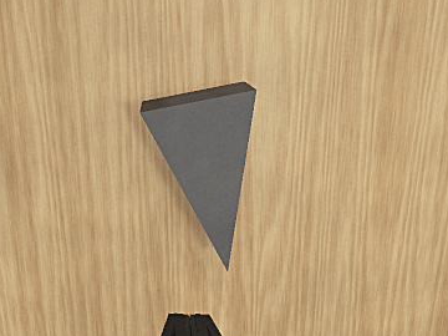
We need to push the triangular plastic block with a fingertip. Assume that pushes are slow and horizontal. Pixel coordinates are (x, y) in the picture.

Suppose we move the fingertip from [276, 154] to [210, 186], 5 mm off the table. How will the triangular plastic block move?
It slides, and turns clockwise by about 30° (seen from above).
